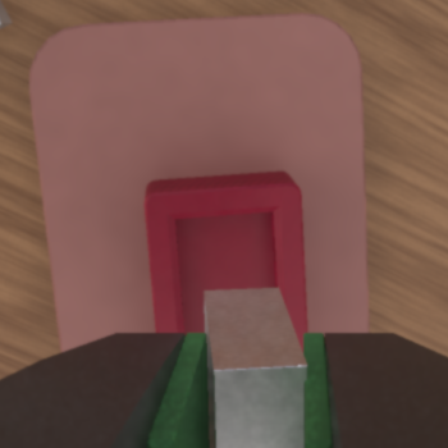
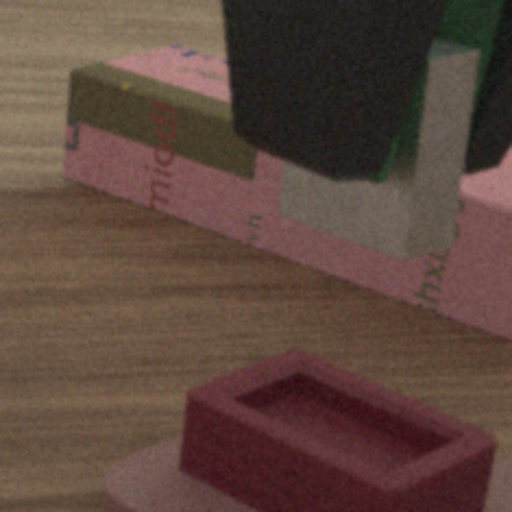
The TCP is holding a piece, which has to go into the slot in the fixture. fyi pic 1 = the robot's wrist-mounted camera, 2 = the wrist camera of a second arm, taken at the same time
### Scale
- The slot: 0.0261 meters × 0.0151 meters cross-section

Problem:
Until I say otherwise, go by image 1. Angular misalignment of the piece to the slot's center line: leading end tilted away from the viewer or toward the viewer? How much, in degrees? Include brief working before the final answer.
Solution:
If it were straight, the piece would be seen about 22° from end-on
It's seen about 24° from end-on
Its tail end leans 24 - 22 = 2° away from the viewer, so its leading end points toward the viewer
=> 2° toward
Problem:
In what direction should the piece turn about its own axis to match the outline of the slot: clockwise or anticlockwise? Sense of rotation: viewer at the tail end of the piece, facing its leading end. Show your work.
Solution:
Across its leading end, its midline runs from (205, 365) to (278, 361)
Matched to the slot, that would run from (205, 367) to (278, 360)
So it's rolled about 3° clockwise
=> Anticlockwise
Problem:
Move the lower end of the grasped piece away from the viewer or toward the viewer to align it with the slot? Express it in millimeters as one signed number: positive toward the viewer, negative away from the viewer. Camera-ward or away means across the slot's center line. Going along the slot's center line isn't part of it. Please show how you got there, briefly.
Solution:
Image 1: leading end at (242, 363), slot at (230, 298)
Image 2: leading end at (363, 230), slot at (340, 413)
Let g be the gap along the axis, d the offset away from image 1's camera, and s the offset to the right in image 1
s ≈ -0.4 mm
In image 1 it looks 8.5 mm out along the axis: 0.31 g + 0.95 d = 8.5
In image 2 it looks 23.0 mm out along the axis: 0.9 g + 0.19 d - 0.39 s = 23.0
Solving: g = 25.2 mm, d = 0.7 mm
=> 0.7
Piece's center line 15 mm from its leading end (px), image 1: (253, 417)
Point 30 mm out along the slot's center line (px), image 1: (247, 371)
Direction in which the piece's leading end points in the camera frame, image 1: [-0.13, -0.28, 0.95]
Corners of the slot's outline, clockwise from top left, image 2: (228, 392), (300, 364), (456, 434), (386, 467)
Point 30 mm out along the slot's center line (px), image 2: (373, 196)
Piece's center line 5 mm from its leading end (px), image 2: (368, 192)
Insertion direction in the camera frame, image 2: [-0.08, 0.89, 0.45]
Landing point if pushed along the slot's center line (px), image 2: (336, 410)
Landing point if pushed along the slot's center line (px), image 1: (229, 304)
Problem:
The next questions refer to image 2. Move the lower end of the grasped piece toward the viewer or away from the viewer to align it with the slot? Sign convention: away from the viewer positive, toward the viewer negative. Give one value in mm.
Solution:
-0.7
